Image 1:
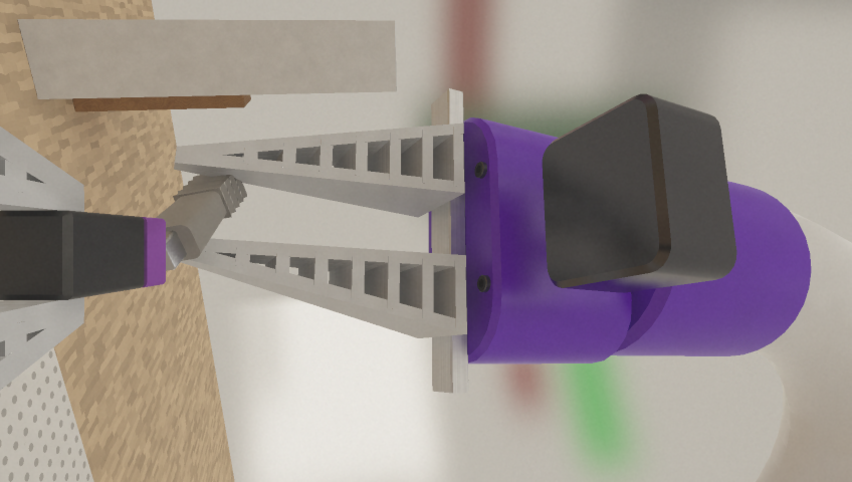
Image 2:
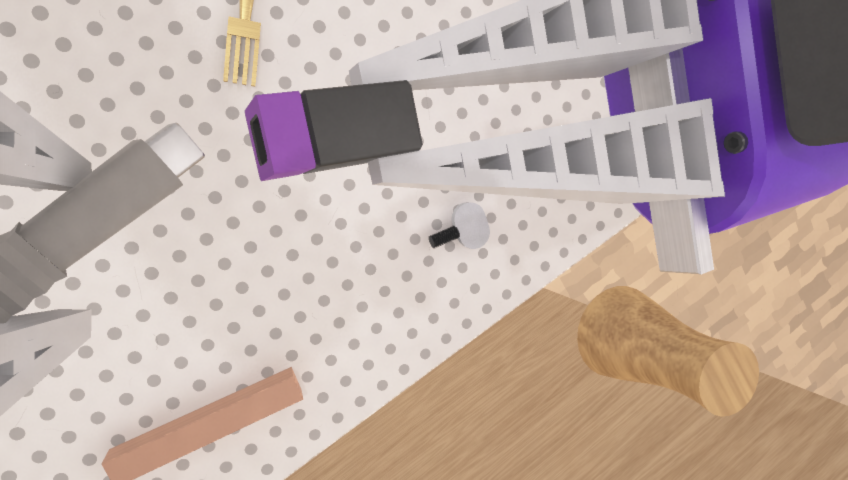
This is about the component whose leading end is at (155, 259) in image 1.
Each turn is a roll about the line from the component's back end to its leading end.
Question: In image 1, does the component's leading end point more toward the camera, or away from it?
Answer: Toward
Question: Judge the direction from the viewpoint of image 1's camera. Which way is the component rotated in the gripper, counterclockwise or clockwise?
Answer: Counterclockwise
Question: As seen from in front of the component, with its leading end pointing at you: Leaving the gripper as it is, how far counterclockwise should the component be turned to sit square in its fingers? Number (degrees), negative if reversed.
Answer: -10
